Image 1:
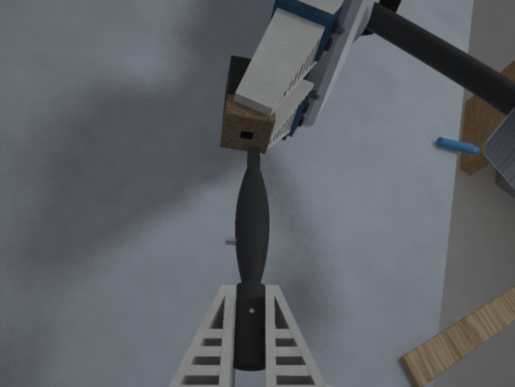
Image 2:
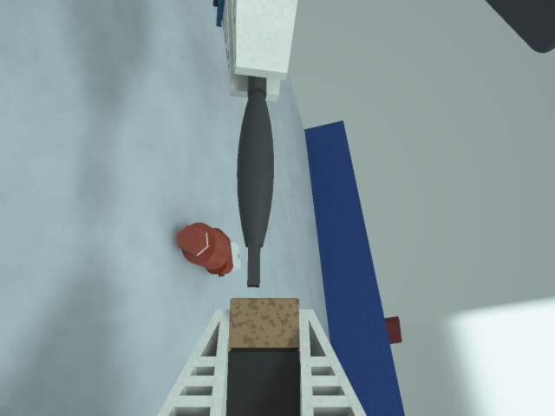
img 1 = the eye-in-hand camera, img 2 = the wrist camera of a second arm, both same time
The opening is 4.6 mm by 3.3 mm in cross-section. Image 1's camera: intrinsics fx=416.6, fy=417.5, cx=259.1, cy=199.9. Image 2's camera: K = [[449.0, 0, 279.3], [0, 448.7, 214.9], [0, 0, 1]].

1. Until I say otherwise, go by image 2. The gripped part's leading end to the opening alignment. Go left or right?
Right
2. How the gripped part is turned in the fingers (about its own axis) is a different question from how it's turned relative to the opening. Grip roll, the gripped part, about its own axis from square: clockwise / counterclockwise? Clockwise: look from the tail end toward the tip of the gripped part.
Clockwise
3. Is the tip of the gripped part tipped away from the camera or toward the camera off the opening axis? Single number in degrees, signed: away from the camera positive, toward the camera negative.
0
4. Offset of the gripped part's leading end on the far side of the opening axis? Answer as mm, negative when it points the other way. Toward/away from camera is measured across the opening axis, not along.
-3
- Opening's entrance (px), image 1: (246, 135)
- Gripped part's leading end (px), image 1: (253, 149)
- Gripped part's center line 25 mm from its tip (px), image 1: (252, 203)
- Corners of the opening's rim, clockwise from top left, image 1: (241, 130), (254, 132), (252, 139), (239, 137)
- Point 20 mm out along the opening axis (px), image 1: (245, 176)
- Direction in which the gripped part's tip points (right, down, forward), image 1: [0.00, -0.76, 0.65]
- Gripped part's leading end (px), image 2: (253, 286)
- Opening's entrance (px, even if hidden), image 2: (265, 302)
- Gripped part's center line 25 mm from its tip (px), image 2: (255, 191)
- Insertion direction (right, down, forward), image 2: [0.00, 0.95, -0.32]
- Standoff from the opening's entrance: 4 mm
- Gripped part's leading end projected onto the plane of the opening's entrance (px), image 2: (253, 300)
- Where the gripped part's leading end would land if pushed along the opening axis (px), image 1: (253, 142)
